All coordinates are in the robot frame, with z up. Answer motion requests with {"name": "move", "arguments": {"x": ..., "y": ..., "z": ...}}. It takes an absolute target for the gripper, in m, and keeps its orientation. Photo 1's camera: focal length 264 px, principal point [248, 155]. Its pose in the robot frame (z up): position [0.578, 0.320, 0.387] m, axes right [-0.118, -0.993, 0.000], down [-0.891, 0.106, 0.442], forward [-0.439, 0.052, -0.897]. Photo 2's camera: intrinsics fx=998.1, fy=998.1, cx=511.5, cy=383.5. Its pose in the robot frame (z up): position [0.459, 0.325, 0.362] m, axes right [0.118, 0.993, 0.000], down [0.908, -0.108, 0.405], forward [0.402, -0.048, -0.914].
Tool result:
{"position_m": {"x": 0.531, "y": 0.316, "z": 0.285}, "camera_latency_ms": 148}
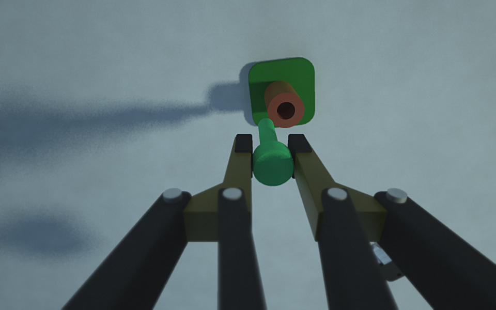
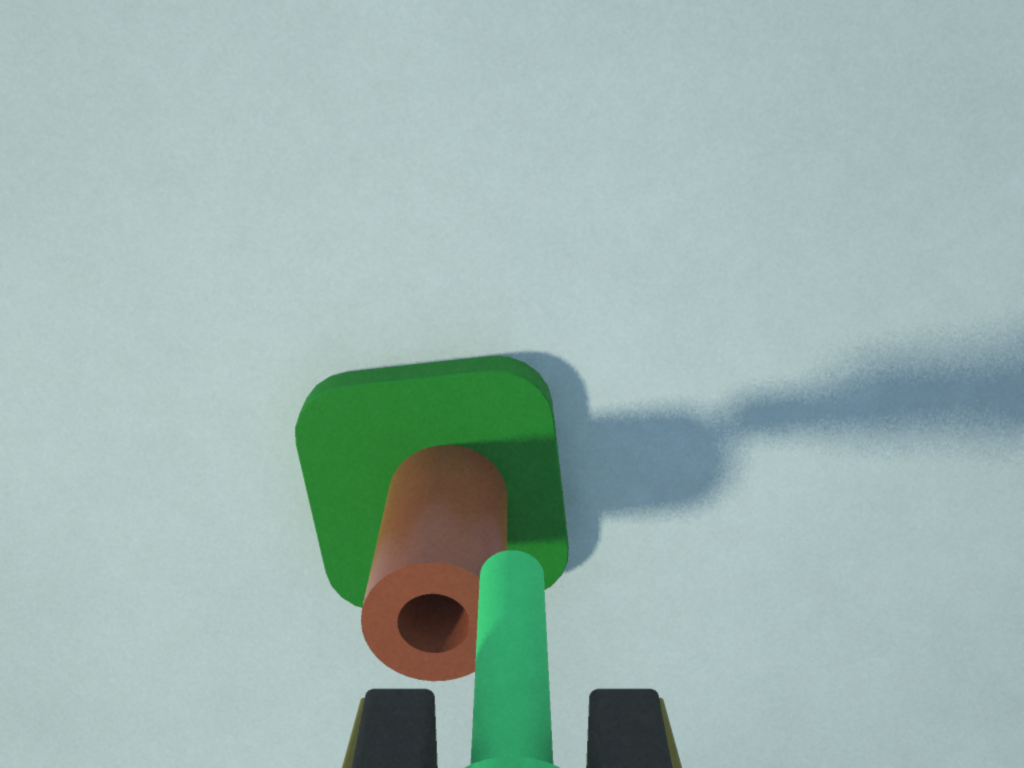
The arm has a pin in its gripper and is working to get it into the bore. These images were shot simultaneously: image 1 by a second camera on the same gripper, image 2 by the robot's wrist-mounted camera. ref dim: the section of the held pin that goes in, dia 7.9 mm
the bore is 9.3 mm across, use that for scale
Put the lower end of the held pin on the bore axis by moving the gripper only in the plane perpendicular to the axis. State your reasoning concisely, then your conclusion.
Now at {"x": 0.531, "y": 0.316, "z": 0.285}
Move by {"x": 0.006, "y": -0.011, "z": 0.000}
x: 0.531 + 0.006 = 0.537
y: 0.316 - 0.011 = 0.305
z: 0.285 + 0.000 = 0.285
Answer: {"name": "move", "arguments": {"x": 0.537, "y": 0.305, "z": 0.285}}
